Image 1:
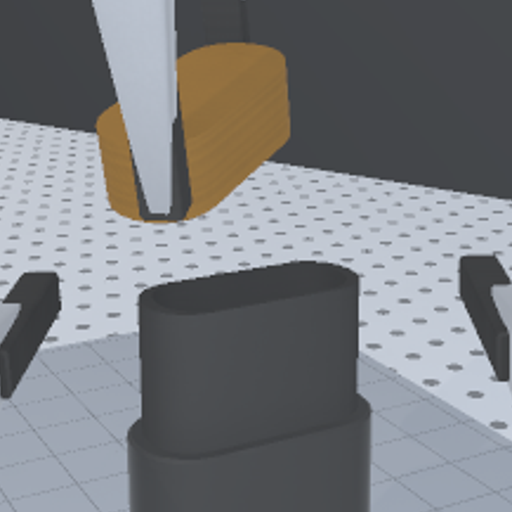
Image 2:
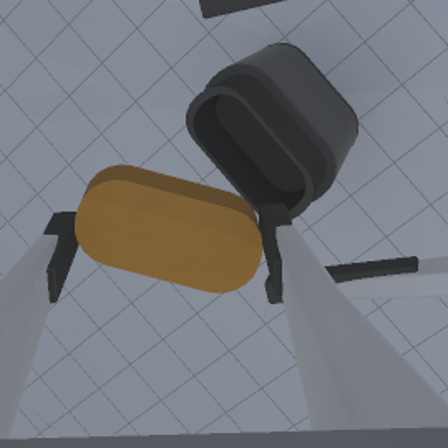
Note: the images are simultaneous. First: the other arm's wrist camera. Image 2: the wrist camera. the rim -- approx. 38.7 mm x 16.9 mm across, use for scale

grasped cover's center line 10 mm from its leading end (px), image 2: [169, 231]
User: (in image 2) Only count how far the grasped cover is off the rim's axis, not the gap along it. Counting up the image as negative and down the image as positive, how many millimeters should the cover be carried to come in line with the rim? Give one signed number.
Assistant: -13 mm
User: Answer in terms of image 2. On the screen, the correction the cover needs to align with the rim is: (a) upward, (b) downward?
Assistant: (a) upward
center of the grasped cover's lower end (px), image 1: [203, 164]
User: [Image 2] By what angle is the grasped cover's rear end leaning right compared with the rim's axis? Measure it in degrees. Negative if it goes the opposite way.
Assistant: +16
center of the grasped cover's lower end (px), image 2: [170, 218]
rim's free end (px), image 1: [251, 286]
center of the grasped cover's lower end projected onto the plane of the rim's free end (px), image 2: [189, 199]
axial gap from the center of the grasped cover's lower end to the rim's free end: 17 mm
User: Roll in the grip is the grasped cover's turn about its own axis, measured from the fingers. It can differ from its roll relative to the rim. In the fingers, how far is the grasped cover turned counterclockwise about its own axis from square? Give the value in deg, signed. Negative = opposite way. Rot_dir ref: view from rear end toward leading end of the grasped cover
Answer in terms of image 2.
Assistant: -18
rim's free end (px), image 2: [248, 154]
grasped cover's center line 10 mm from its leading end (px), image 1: [197, 113]
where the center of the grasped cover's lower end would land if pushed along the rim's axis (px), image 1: [204, 255]
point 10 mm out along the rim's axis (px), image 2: [239, 164]
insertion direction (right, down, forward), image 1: [0.01, 0.96, 0.27]
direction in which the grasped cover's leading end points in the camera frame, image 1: [0.08, 0.85, 0.52]
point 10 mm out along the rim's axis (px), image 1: [250, 228]
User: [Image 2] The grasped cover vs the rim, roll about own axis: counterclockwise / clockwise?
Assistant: counterclockwise
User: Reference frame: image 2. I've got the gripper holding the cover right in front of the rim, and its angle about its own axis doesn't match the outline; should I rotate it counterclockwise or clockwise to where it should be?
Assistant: Rotate it 32° clockwise.
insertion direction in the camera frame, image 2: [0.31, -0.25, 0.92]
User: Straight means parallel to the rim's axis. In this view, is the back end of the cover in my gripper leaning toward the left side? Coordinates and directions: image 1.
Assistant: Yes
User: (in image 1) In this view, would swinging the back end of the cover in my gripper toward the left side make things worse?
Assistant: Yes
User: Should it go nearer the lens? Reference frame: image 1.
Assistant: Yes
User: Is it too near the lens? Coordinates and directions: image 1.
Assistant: No
